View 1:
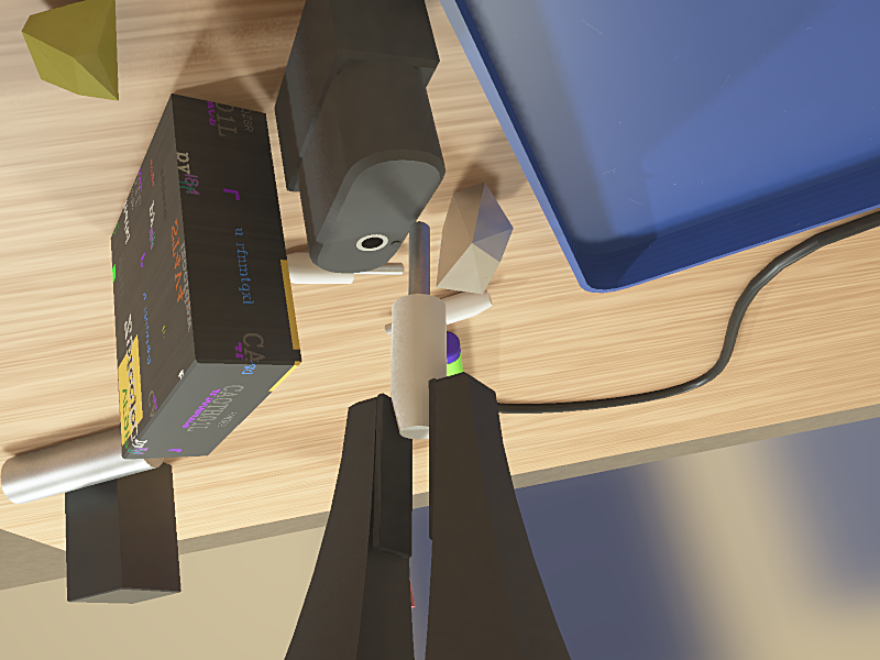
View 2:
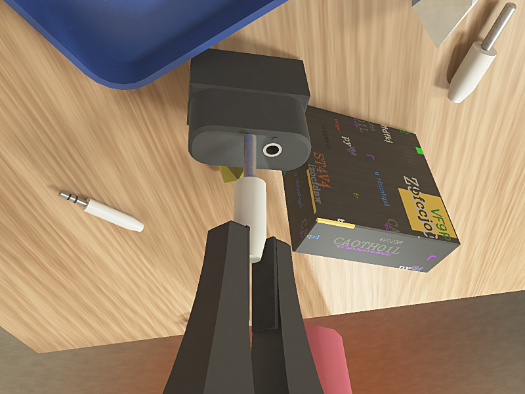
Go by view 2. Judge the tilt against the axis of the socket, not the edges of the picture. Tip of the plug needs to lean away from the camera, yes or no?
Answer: Yes
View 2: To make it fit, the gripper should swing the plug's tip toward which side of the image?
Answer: Left
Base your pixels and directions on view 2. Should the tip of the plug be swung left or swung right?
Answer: It should be swung left.
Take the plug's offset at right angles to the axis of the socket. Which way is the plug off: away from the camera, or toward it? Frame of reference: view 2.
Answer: toward
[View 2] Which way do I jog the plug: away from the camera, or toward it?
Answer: away
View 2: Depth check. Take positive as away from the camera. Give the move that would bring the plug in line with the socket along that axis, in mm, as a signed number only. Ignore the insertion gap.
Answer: +8.6
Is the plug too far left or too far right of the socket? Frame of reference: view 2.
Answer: left
